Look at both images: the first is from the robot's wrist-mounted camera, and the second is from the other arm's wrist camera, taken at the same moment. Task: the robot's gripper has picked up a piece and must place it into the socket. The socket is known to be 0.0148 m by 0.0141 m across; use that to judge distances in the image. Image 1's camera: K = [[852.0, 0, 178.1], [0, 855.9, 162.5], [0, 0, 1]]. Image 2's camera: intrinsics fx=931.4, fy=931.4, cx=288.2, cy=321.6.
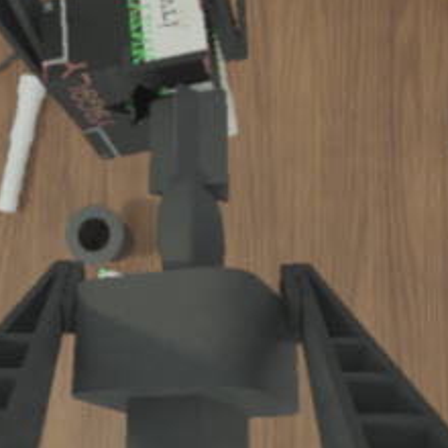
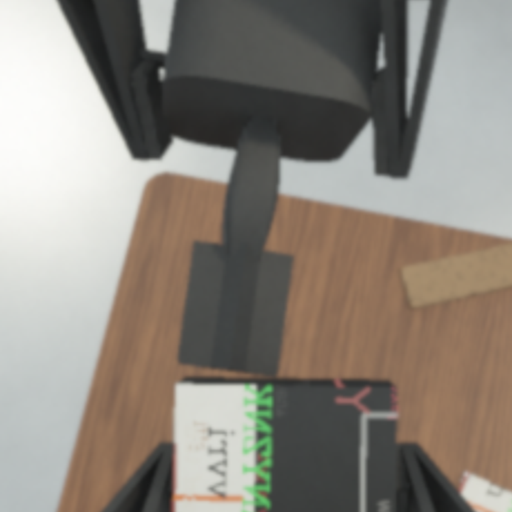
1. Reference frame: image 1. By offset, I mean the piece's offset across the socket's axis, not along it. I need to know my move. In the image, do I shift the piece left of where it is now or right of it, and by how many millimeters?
Left of it, 7.8 mm
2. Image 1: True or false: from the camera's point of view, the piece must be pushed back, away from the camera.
True
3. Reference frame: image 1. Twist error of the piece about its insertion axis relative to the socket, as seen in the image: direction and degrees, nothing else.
counterclockwise 9°
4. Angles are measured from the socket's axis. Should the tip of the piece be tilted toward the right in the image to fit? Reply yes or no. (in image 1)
no
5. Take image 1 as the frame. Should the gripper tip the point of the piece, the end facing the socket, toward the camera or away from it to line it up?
Away from it
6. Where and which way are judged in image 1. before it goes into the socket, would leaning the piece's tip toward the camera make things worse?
yes
